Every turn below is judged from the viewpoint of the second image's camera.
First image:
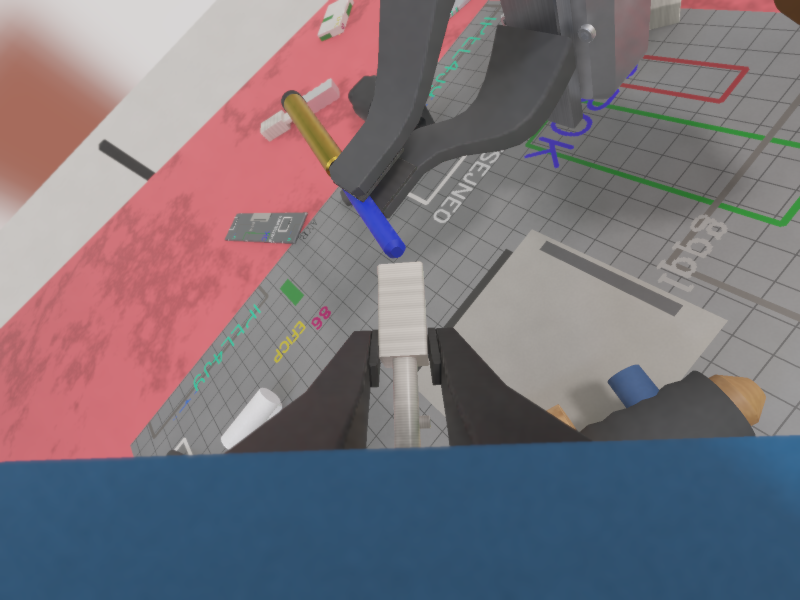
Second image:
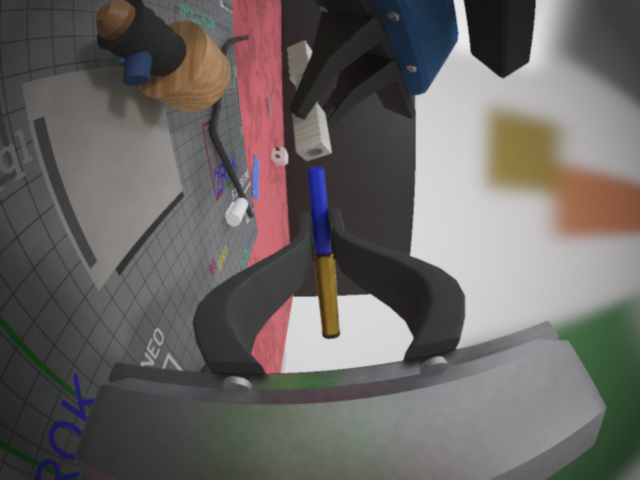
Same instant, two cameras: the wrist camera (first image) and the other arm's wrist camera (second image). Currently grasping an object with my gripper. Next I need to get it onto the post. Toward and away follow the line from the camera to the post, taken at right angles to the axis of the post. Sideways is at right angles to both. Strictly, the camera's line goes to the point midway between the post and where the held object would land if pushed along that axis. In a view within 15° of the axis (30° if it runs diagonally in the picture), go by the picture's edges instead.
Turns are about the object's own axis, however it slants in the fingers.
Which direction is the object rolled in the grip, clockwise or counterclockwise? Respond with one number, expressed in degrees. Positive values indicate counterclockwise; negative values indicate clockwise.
-4
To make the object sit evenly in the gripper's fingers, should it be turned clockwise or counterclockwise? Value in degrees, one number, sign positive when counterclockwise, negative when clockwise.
4
